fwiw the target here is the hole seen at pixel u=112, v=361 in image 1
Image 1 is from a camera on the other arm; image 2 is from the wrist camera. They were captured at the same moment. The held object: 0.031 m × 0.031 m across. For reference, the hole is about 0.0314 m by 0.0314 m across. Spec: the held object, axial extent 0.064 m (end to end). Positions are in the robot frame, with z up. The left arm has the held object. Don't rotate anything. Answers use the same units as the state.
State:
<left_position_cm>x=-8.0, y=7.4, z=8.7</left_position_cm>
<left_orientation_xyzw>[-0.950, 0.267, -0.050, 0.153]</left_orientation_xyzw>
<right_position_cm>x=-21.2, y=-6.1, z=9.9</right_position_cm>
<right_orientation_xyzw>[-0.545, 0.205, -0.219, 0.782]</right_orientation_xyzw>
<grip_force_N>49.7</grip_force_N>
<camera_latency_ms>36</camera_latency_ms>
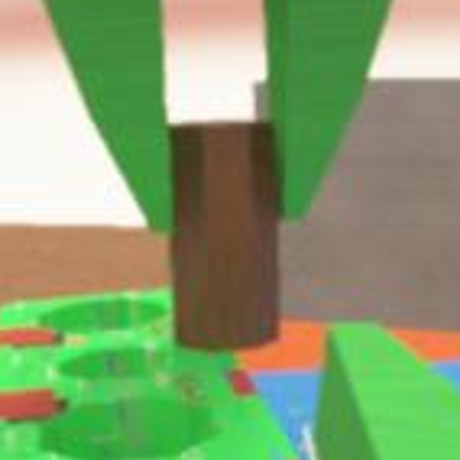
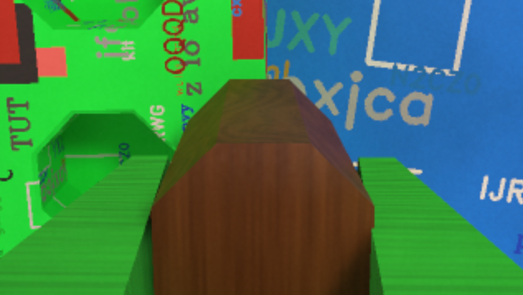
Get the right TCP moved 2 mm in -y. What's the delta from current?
x=0.0, y=-0.2, z=0.0
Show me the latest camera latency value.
36 ms
